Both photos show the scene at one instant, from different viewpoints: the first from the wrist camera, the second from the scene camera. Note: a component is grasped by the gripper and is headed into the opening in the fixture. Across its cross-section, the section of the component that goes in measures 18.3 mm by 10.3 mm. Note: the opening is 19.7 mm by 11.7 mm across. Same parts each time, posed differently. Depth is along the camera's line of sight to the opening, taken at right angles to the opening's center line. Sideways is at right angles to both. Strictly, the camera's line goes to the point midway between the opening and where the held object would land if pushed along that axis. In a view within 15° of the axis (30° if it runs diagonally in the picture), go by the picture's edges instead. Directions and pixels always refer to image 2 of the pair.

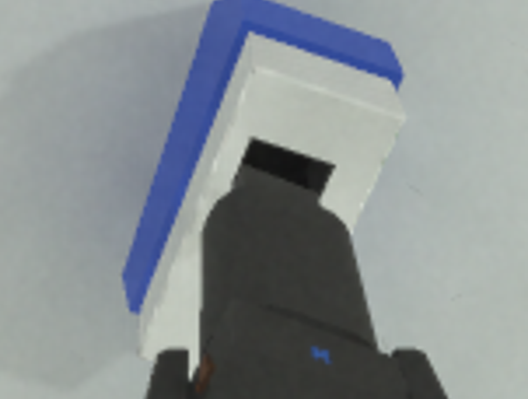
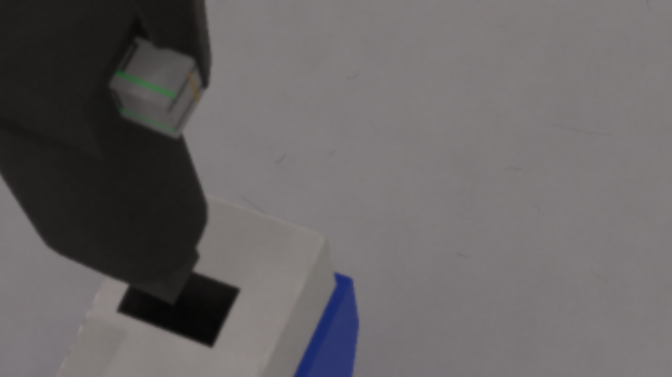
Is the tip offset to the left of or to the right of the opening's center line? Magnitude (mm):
Left, 2.6 mm
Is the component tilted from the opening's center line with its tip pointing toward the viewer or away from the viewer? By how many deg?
0°
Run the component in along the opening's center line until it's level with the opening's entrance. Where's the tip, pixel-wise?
(160, 294)

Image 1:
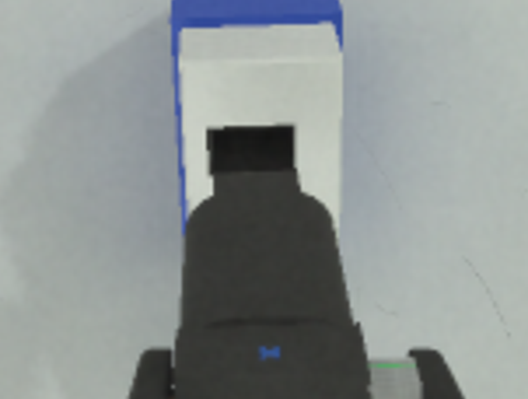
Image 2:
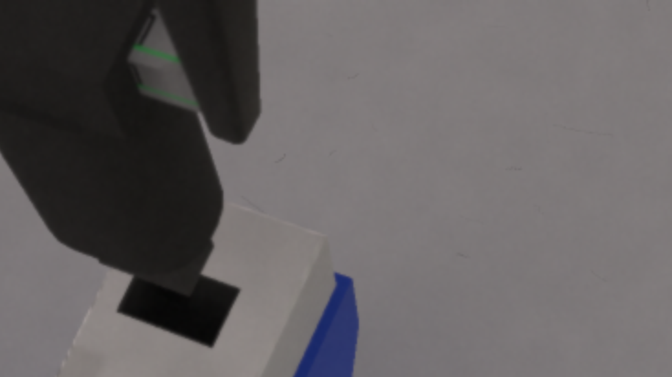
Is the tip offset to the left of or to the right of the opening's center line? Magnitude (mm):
0.0 mm
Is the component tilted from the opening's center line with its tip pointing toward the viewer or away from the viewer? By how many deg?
0°
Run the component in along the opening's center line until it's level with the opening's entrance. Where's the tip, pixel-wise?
(178, 301)

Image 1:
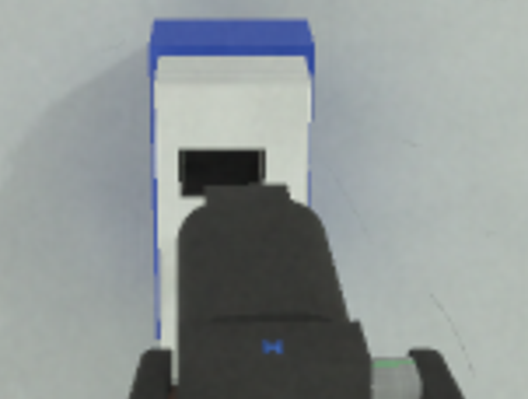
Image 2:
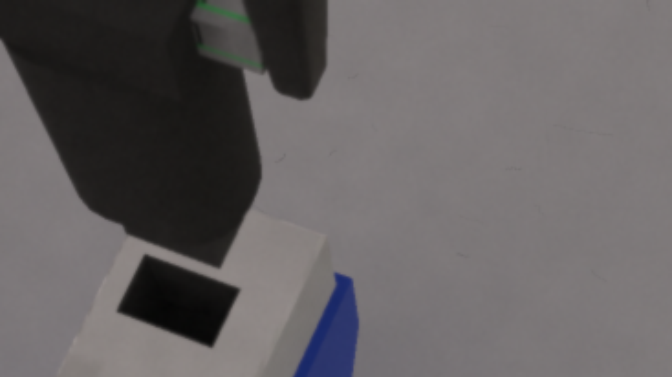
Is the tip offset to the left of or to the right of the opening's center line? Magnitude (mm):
Right, 6.6 mm
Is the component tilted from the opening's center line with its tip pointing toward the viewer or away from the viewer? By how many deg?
Away, 1°
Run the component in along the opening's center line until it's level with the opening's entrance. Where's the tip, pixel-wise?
(210, 289)

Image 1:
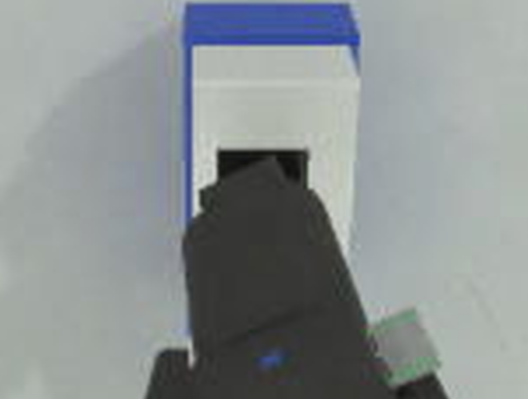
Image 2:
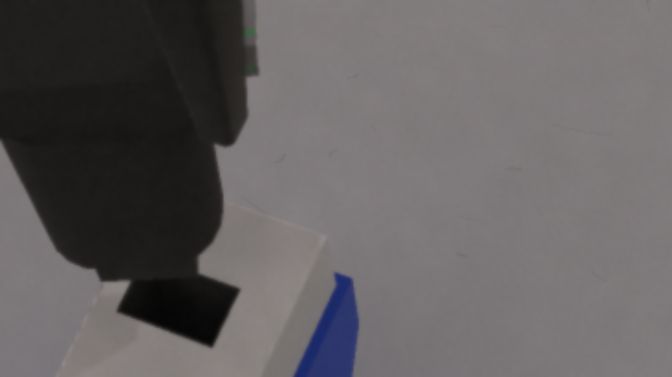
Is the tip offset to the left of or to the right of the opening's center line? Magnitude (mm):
Left, 1.1 mm
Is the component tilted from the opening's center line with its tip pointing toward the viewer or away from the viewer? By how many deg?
Away, 4°
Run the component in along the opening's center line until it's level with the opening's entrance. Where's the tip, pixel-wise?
(163, 282)

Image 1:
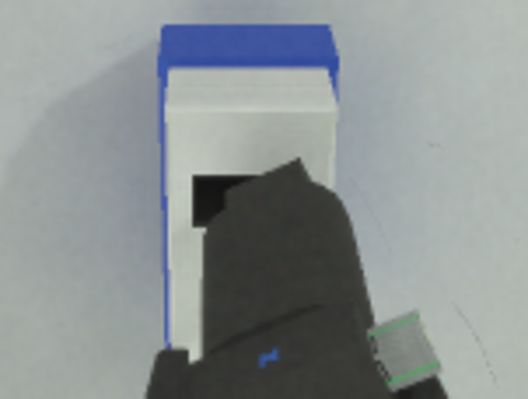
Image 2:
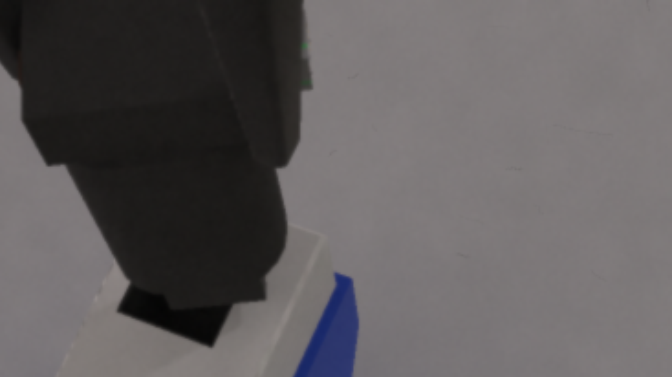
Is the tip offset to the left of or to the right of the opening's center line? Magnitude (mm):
Right, 8.5 mm
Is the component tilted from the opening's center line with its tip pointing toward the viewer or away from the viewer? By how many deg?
0°
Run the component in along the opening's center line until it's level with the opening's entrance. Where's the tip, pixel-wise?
(222, 291)
